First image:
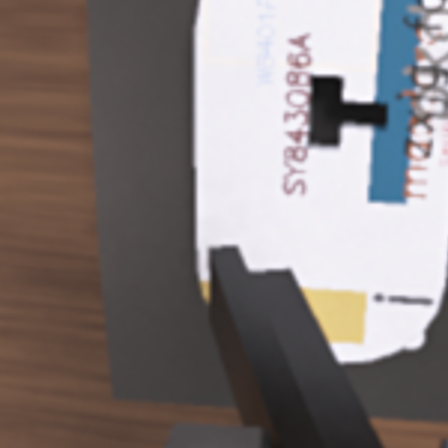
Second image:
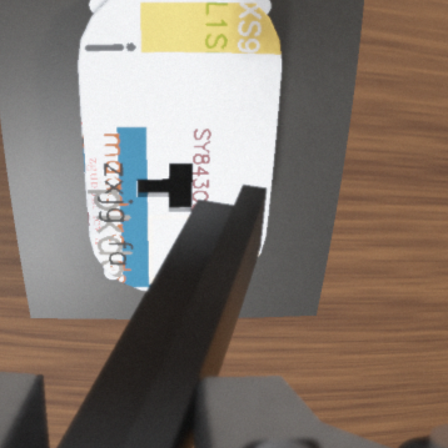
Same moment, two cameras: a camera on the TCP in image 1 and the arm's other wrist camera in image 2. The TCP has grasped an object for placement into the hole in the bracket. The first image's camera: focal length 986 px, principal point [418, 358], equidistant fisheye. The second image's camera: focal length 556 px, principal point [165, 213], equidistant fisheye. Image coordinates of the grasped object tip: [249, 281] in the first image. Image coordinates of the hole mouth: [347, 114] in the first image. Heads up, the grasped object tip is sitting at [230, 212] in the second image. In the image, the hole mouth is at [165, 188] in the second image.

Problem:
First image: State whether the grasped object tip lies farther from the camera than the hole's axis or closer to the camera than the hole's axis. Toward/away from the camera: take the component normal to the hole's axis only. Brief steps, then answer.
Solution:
The first image: tip at [249, 281], hole at [347, 114]
The second image: tip at [230, 212], hole at [165, 188]
Let g be the gap along the axis, d the offset away from the first image's camera, and s the offset to the right in the first image
s ≈ -8.0 mm
In the first image it looks 27.0 mm out along the axis: 0.3 g + 0.95 d + 0.07 s = 27.0
In the second image it looks 4.7 mm out along the axis: 0.46 g - 0.86 d - 0.22 s = 4.7
Solving: g = 38.1 mm, d = 17.0 mm
So: farther

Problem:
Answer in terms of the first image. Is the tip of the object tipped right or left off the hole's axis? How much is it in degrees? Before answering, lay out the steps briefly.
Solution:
Tip at [249, 281]
30 mm back along its center line: [294, 387]
If it were straight, that would be at [214, 393]
The difference has a component of 76.0 px right
At about 8.16 px/mm, that's 76.0 / 8.16 = 9.3 mm
Its rear end leans asin(9.3 / 30) = 18° that way, so its tip points left
So: left, 18°

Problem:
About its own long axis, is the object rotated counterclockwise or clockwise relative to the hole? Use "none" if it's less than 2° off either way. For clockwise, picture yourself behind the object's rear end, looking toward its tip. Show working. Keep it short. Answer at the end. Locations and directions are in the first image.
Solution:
Across its tip, its midline runs from [208, 285] to [290, 278]
Matched to the hole, that would run from [208, 285] to [290, 278]
So it's rolled about 0°
So: none
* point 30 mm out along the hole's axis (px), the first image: [335, 174]
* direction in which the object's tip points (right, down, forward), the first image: [-0.33, -0.50, 0.80]
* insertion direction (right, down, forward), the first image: [0.00, -0.52, 0.85]
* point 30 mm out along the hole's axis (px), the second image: [166, 254]
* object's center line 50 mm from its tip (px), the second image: [132, 428]
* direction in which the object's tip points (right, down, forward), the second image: [0.31, -0.49, 0.81]
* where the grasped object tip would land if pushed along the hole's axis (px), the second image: [212, 134]
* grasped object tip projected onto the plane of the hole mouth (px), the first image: [281, 186]
